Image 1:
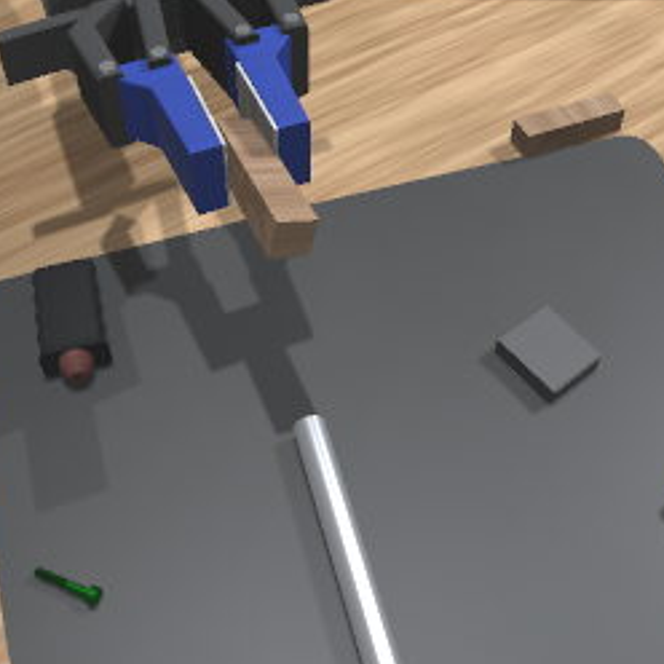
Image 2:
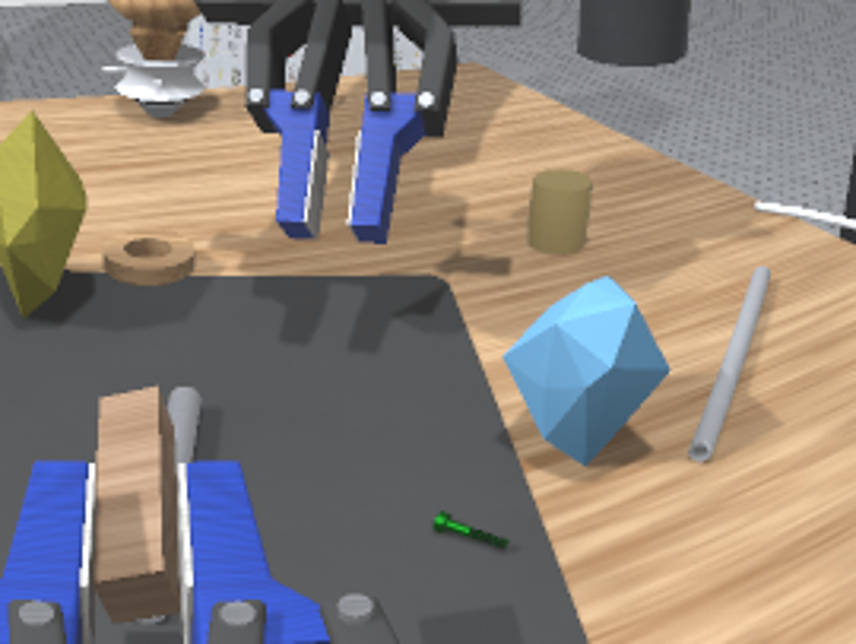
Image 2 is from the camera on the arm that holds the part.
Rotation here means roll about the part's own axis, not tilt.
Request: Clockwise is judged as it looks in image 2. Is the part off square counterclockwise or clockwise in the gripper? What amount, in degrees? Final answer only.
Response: counterclockwise, 17 deg

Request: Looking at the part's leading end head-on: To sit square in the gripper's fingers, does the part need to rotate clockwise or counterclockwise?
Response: counterclockwise

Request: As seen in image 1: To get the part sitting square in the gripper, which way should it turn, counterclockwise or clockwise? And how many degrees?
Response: counterclockwise, 17 deg
